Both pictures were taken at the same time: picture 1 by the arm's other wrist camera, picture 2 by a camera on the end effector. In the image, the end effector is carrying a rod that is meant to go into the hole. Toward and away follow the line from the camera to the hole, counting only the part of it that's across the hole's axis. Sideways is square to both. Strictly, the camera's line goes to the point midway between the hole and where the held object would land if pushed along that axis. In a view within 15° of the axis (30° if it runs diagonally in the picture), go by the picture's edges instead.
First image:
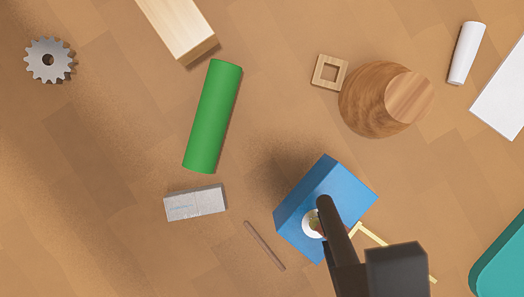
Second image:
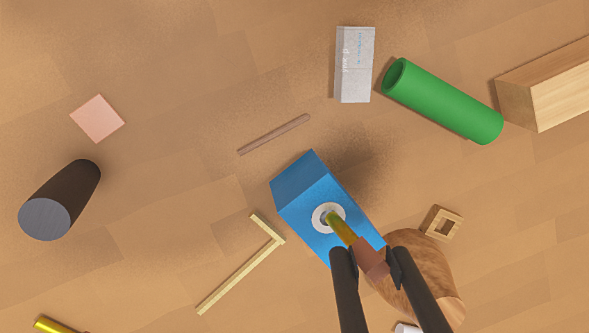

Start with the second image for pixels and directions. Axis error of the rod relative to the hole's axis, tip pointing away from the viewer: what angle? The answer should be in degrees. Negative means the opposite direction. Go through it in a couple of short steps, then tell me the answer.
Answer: Tip at [331, 217]
50 mm back along its center line: [376, 269]
If it were straight, that would be at [357, 265]
The difference has a component of 14.9 px away from the viewer
At about 1.68 px/mm, that's 14.9 / 1.68 = 8.9 mm
Its back end leans asin(8.9 / 50) = 10° that way, so its tip points toward the viewer
So: -10
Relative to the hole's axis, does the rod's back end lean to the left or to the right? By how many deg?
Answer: 9° right
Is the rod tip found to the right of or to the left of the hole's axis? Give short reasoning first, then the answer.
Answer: Tip at [331, 217], hole at [328, 218]
Gap along the axis ≈ 1.9 mm
Pushed straight in, it lands at [330, 215]
Its miss has a component of 2.6 px to the right
Scale that way ≈ 1.69 px/mm
Offset = 2.6 / 1.69 = 1.5 mm
So: Right
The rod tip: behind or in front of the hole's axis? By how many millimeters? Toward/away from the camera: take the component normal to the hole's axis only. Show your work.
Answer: The second image: tip at [331, 217], hole at [328, 218]
The first image: tip at [314, 223], hole at [316, 223]
Let g be the gap along the axis, d the offset away from the second image's camera, and s the offset to the right in the second image
s ≈ 1.5 mm
In the second image it looks 0.3 mm out along the axis: 0.51 g + 0.86 d - 0.01 s = 0.3
In the first image it looks -1.0 mm across the axis (right is positive): 0.99 d - 0.13 s = -1.0
Solving: g = 2.0 mm, d = -0.8 mm
So: 0.8 mm in front
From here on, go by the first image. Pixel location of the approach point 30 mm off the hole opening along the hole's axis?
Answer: [325, 239]
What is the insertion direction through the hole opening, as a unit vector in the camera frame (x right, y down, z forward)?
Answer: [-0.04, -0.11, 0.99]
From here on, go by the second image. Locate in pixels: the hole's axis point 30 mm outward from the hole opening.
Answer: [342, 244]
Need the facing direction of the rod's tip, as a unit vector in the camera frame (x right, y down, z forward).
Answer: [-0.37, -0.41, 0.84]
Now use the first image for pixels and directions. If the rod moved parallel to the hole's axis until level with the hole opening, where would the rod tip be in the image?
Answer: [314, 222]
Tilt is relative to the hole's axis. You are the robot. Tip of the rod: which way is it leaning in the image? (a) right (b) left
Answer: b
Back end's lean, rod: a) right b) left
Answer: a
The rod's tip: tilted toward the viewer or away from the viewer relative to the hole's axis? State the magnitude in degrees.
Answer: 10° away
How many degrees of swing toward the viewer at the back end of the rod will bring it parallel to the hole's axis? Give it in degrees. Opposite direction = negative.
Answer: -10
